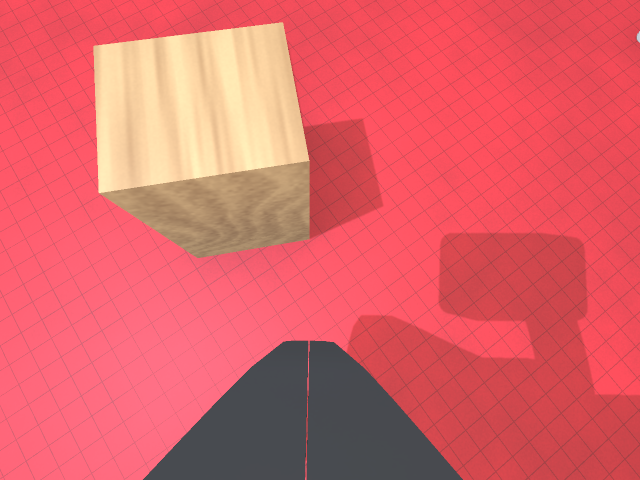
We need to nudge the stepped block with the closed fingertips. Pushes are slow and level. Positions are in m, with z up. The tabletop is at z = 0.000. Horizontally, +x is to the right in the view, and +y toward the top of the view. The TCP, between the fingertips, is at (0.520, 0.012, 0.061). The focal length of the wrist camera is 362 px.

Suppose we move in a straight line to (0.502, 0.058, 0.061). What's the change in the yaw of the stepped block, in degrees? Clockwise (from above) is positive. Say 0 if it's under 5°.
0

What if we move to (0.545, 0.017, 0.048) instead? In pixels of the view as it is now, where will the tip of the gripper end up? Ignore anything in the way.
(400, 325)

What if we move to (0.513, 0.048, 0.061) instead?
(283, 200)
